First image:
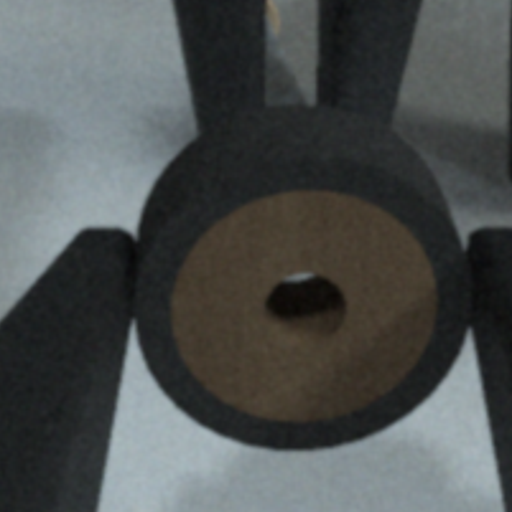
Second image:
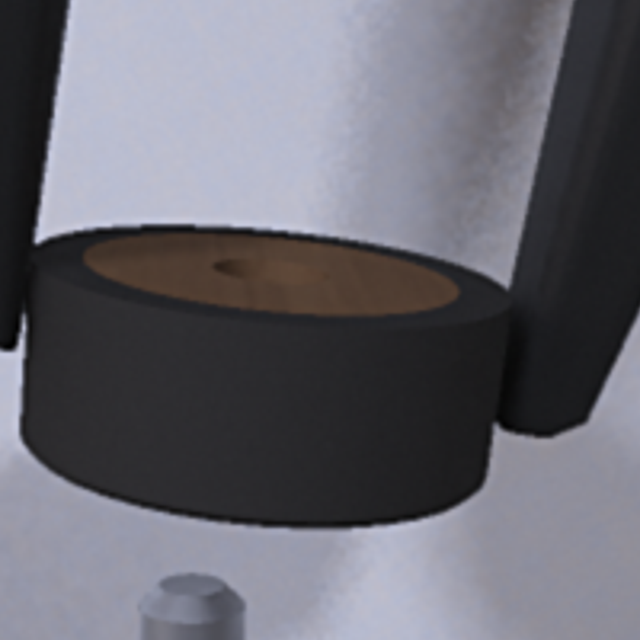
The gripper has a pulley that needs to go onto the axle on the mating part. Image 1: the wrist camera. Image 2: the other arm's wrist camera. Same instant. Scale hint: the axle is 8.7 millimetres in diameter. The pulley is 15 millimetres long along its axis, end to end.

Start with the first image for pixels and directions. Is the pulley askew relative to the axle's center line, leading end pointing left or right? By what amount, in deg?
5° right
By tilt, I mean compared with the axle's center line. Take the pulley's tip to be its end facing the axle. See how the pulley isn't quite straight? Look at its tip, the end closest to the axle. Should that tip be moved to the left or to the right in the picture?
Left
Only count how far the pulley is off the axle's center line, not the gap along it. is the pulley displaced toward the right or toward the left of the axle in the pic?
toward the left
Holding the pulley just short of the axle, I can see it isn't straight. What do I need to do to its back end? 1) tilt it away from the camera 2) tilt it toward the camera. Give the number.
1
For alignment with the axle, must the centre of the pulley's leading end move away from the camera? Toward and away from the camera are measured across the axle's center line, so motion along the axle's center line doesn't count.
yes
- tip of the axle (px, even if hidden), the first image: [316, 209]
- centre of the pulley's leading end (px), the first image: [293, 246]
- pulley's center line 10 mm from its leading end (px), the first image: [301, 288]
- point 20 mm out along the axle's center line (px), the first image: [348, 288]
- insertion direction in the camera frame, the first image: [-0.17, -0.40, 0.90]
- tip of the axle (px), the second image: [191, 584]
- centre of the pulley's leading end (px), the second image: [252, 455]
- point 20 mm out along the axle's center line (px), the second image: [191, 342]
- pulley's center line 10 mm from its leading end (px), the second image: [264, 331]
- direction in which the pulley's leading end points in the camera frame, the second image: [-0.09, 0.94, 0.34]
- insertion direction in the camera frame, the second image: [0.00, 0.94, 0.34]
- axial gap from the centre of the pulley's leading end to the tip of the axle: 11.2 mm
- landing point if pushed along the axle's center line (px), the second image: [250, 588]
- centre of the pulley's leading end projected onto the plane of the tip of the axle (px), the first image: [278, 204]
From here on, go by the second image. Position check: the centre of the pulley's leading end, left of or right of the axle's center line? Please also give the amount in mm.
4.8 mm right
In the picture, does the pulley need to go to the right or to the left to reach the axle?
It needs to go to the left.
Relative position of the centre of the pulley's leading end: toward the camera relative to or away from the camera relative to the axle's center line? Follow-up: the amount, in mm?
1.0 mm toward
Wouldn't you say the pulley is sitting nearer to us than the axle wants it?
Yes
